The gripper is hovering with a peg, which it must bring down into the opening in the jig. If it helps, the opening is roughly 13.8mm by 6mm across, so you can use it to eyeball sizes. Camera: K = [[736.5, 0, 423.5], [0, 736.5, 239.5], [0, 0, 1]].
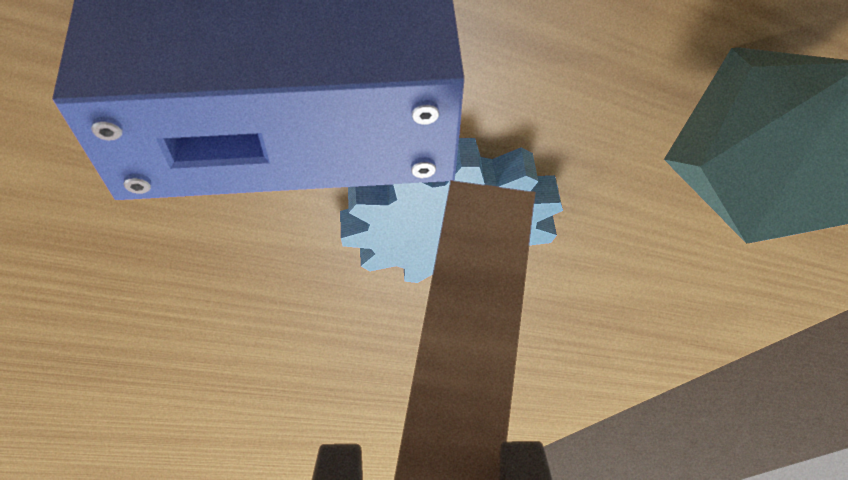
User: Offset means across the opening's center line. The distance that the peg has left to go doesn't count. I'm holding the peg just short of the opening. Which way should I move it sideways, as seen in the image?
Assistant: Left.
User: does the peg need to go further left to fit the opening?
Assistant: yes
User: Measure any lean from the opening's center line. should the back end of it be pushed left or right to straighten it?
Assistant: right
